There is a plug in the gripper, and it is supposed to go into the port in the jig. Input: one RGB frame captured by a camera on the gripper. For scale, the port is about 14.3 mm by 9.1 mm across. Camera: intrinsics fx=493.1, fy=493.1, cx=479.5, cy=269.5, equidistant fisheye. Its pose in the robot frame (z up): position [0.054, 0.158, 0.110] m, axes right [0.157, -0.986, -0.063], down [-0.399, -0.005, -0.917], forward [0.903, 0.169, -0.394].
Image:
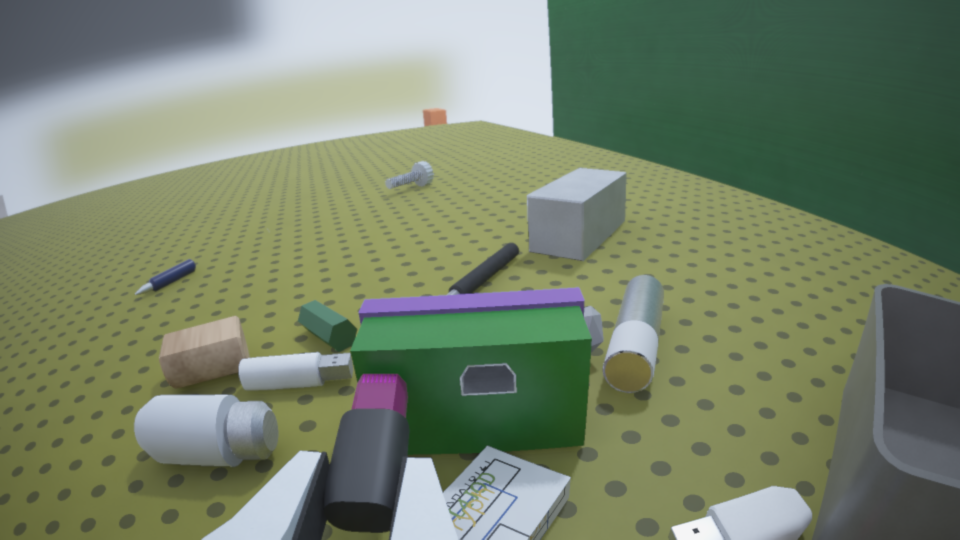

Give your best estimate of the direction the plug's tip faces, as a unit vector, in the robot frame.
[0.98, 0.20, 0.07]
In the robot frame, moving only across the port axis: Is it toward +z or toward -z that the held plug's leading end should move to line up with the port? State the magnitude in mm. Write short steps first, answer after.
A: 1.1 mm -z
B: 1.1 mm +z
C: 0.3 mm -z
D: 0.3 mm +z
Move to the right ≈ 28.6 mm, along [0.15, -0.96, -0.21]
Move away from the viewer ≈ -5.0 mm, along [-0.03, 0.21, -0.98]
z: 28.6 × -0.21 + -5.0 × -0.98 = -1.1 mm
Answer: A
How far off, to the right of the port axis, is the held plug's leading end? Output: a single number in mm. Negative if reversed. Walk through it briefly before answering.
Tip at (382, 385), port at (488, 379)
Gap along the axis ≈ 2.4 mm
Pushed straight in, it lands at (383, 380)
Its miss has a component of 104.0 px to the left
Scale that way ≈ 3.63 px/mm
Offset = 104.0 / 3.63 = 28.7 mm
Answer: -28.7
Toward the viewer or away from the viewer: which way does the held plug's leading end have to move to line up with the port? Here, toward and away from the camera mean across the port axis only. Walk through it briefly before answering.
Tip at (382, 385), port at (488, 379)
Gap along the axis ≈ 2.4 mm
Pushed straight in, it lands at (383, 380)
Its miss has a component of 14.5 px away from the viewer
Scale that way ≈ 2.9 px/mm
Offset = 14.5 / 2.9 = 5.0 mm
Answer: toward
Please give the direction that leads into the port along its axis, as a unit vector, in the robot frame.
[0.99, 0.16, 0.00]
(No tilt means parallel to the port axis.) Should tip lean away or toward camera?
away
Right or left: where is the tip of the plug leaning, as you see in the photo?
left
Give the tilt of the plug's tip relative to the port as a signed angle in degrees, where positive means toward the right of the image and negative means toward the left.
-3°
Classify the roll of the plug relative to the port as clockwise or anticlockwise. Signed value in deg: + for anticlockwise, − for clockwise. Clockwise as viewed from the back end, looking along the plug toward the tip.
-4
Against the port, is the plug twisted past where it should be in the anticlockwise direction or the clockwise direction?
clockwise
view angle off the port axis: 36°
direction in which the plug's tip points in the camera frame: [-0.05, -0.45, 0.89]
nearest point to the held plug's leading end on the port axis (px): (488, 384)
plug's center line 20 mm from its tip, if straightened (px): (368, 433)
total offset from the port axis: 29.1 mm
